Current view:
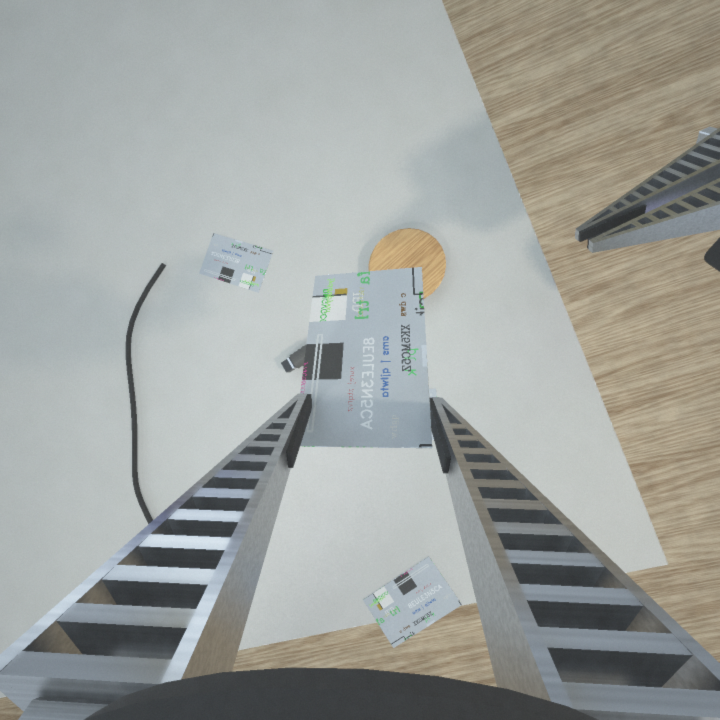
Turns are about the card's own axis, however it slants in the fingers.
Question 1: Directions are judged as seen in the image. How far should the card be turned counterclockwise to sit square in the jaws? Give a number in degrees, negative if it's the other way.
-8
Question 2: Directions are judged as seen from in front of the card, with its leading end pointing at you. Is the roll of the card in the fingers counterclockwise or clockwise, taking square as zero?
Clockwise
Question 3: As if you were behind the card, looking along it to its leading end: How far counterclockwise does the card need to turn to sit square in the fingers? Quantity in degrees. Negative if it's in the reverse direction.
-8
